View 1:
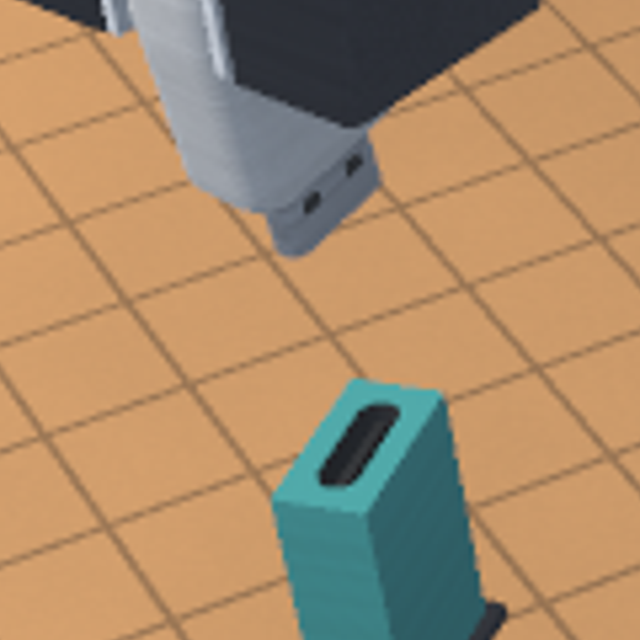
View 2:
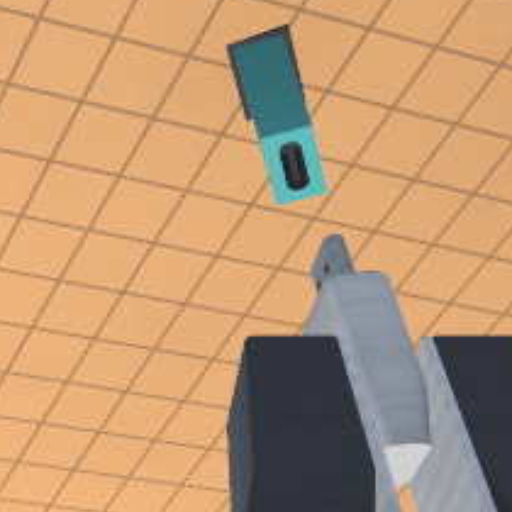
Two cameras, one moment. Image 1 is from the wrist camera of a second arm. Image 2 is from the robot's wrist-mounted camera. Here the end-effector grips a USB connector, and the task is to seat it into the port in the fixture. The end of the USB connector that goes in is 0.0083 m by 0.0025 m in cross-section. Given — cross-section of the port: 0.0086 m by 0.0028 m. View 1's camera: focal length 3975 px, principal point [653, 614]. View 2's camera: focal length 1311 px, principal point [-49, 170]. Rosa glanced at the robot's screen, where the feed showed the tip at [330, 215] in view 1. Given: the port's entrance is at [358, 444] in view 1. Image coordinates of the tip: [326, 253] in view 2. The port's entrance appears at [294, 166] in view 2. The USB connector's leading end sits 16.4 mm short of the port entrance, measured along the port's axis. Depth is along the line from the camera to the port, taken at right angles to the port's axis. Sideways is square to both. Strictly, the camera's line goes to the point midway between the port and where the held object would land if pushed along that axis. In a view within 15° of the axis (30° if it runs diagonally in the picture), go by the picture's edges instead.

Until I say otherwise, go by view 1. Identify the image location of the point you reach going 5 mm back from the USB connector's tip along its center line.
[310, 155]
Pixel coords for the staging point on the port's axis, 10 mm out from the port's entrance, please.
[330, 314]
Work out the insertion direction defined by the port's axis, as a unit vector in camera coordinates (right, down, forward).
[0.12, 0.75, 0.65]
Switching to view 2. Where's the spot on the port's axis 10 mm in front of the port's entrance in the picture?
[311, 223]
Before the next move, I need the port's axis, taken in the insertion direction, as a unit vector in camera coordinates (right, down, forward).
[-0.02, -0.68, 0.73]
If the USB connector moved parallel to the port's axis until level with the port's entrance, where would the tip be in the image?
[296, 157]
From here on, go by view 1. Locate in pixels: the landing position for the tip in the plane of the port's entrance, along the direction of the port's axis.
[374, 432]
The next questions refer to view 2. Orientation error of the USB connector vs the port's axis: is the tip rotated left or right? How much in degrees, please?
0 degrees
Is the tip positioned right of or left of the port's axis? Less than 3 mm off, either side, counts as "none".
none
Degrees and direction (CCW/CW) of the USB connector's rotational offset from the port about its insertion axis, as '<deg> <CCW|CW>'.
20 CW
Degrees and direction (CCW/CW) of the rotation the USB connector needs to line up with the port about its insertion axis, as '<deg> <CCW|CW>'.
20 CCW
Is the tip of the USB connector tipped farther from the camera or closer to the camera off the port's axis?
Closer
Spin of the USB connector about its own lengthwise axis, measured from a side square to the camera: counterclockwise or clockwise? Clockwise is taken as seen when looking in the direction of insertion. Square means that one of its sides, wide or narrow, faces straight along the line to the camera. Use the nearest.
Clockwise
